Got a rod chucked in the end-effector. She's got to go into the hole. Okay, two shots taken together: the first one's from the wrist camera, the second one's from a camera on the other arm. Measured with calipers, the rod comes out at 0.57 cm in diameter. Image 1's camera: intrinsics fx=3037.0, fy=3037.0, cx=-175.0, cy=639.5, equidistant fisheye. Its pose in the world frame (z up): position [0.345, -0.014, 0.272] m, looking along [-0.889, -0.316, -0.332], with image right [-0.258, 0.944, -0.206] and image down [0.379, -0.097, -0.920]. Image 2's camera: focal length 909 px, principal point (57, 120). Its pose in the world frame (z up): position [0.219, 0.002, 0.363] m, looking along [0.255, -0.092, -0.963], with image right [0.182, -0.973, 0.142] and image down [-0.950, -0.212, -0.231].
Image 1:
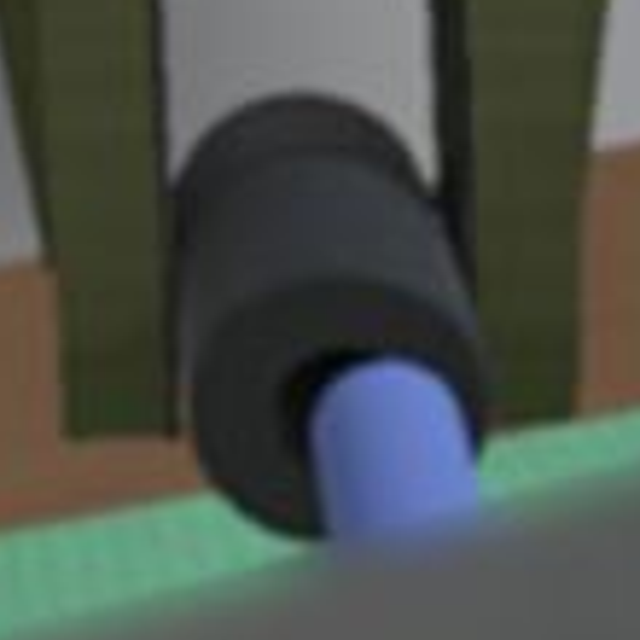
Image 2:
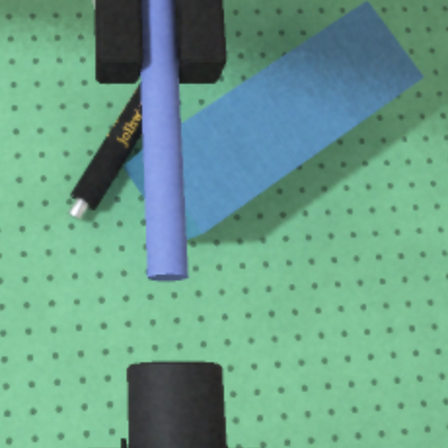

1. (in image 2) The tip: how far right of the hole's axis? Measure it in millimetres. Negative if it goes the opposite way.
-0.3
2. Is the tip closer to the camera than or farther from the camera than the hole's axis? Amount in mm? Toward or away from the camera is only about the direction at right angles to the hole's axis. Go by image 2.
Closer, 4.1 mm
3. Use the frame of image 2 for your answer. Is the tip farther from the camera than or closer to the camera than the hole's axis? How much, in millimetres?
Closer, 4.1 mm
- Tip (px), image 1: (386, 432)
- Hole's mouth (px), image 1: (341, 412)
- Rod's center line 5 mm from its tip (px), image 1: (399, 485)
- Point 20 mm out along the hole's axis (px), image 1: (384, 623)
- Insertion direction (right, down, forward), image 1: [0.07, -0.46, 0.89]
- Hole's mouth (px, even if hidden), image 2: (174, 365)
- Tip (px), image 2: (167, 277)
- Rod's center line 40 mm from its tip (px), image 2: (157, 21)
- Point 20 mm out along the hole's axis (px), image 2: (168, 225)
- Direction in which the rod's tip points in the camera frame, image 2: [0.00, 0.94, -0.34]
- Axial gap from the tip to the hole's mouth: 11.6 mm
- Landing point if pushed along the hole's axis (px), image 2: (171, 362)
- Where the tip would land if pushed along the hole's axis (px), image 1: (360, 324)
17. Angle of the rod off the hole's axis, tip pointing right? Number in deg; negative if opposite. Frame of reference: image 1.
0
